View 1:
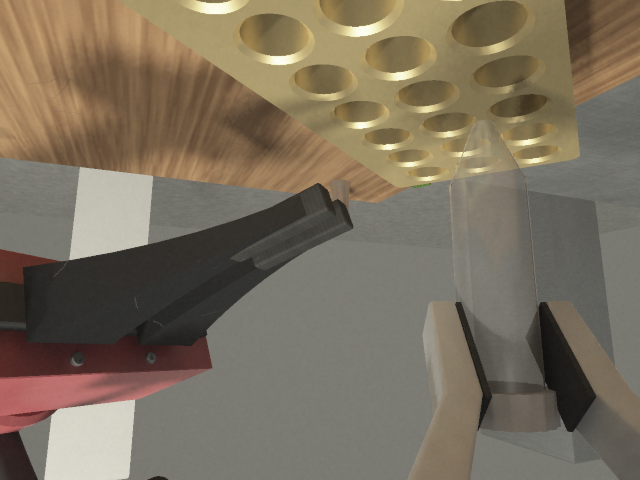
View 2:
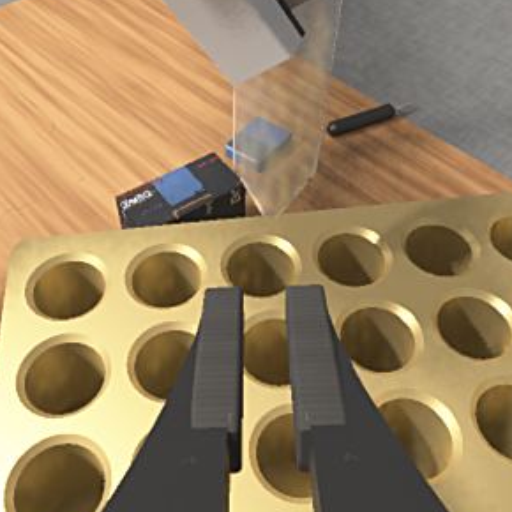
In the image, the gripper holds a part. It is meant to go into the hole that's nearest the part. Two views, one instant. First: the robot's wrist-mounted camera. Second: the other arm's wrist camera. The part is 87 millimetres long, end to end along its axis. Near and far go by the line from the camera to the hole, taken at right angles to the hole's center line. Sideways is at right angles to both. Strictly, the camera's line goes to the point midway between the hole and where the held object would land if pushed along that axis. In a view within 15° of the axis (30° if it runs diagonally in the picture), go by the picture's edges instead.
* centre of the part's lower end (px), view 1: (482,123)
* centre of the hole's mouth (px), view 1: (489,30)
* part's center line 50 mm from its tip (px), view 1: (494,284)
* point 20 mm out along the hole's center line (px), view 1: (493,88)
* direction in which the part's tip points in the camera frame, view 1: [0.00, -0.98, 0.19]
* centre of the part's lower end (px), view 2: (271,211)
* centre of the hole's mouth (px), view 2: (260,265)
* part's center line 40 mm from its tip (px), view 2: (279,97)
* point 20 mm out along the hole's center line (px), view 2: (263,224)
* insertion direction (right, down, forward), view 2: [-0.02, 0.65, 0.76]
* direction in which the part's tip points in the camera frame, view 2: [-0.02, 0.65, 0.76]
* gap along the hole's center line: 30 mm
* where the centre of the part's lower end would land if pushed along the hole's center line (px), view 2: (266,274)
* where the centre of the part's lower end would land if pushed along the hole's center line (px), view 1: (476,36)
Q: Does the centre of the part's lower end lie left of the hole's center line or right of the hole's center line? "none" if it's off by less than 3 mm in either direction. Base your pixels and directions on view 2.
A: none
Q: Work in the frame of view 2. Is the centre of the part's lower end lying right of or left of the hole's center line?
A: right
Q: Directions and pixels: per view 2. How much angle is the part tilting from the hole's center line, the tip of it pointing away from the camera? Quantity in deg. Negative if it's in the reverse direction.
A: 0
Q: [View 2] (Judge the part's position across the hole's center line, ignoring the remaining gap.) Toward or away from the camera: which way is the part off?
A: Toward the camera
